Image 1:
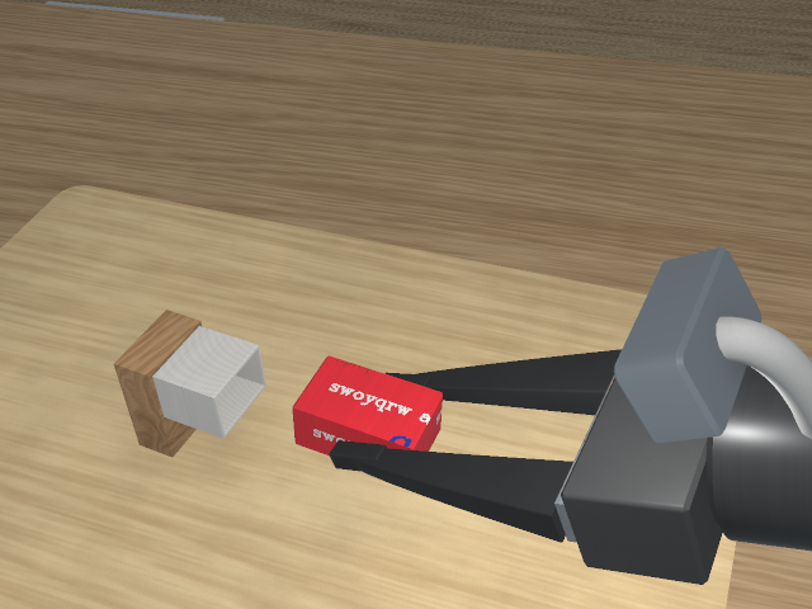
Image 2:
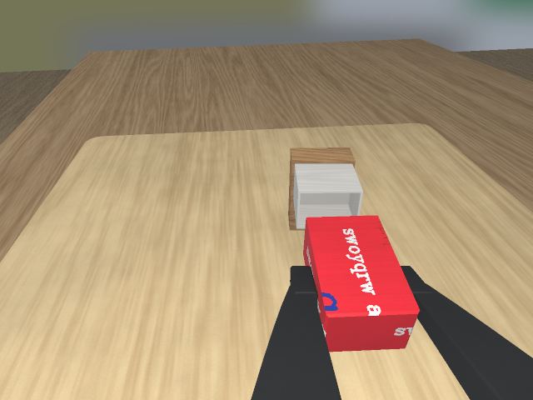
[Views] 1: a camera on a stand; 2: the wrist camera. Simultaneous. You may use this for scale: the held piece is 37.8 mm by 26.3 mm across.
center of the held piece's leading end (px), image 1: [310, 398]
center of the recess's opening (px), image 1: [241, 391]
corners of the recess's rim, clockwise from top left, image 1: [258, 348], [264, 385], [224, 435], [216, 398]
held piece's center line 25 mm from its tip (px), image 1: [356, 414]
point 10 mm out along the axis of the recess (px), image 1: [258, 397]
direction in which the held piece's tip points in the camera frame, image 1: [-0.92, -0.28, 0.28]
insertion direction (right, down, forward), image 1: [-0.90, -0.26, 0.35]
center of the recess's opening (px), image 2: [328, 210]
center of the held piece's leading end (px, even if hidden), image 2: [338, 233]
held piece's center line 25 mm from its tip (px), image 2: [348, 267]
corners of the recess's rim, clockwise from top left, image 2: [300, 193], [360, 193], [355, 226], [298, 227]
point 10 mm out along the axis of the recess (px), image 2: [330, 219]
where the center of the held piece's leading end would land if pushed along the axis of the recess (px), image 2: [328, 191]
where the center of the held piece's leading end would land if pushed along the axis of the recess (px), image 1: [235, 373]
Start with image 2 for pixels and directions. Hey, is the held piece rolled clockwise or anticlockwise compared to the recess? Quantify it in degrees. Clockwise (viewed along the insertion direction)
0°
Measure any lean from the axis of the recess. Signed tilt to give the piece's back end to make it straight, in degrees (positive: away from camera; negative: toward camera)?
-4°
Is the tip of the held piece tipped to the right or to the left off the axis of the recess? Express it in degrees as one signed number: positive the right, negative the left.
-2
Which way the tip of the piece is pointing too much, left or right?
It points too much to the left.
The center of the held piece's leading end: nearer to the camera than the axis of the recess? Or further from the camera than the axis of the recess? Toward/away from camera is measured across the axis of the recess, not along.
nearer
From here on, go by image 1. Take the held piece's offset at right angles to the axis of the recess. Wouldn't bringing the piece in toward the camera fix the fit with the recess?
No
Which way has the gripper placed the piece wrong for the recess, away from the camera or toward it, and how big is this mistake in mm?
Toward the camera, 12.8 mm.
